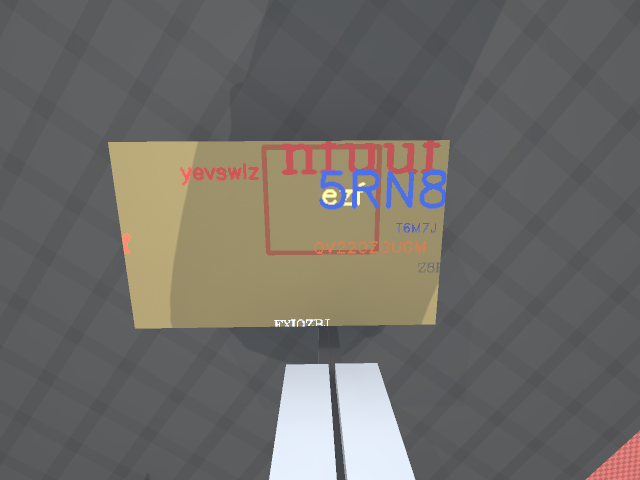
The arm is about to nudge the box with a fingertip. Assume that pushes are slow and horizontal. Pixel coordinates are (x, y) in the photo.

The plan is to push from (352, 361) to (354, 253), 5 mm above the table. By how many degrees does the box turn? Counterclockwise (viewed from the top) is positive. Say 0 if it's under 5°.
15
